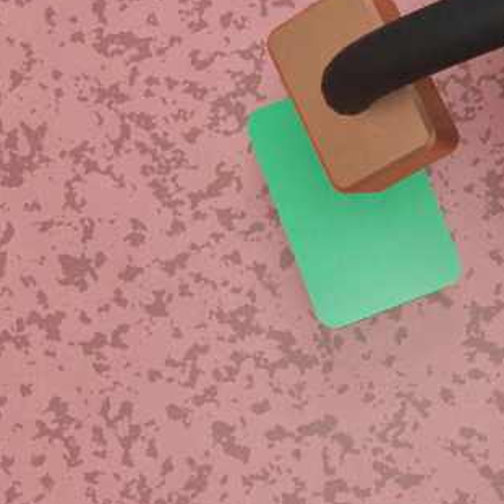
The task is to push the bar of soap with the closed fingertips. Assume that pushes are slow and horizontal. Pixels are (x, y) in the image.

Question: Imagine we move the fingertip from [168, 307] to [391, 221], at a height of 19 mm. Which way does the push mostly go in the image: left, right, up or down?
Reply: right

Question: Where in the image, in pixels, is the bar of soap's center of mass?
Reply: [354, 200]

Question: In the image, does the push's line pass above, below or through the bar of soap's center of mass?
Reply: Below it

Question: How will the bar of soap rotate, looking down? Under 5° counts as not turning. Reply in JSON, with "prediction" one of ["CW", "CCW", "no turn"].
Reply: {"prediction": "CCW"}
